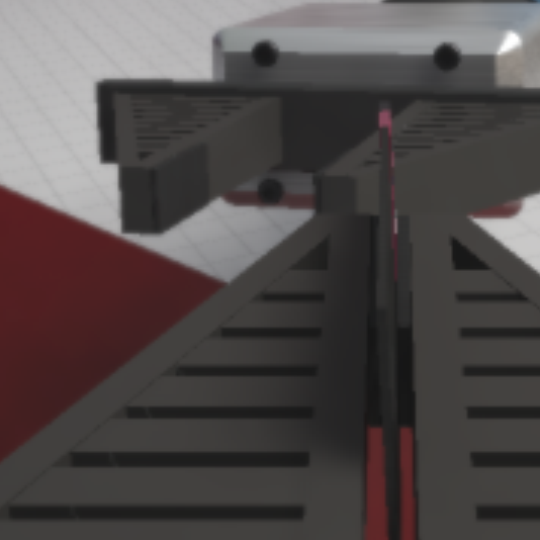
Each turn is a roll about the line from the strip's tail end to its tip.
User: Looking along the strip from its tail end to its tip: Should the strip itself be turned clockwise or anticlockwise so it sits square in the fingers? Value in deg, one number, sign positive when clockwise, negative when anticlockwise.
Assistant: 2.5
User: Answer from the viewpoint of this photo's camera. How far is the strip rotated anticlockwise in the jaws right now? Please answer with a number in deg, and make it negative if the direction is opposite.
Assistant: 2.5
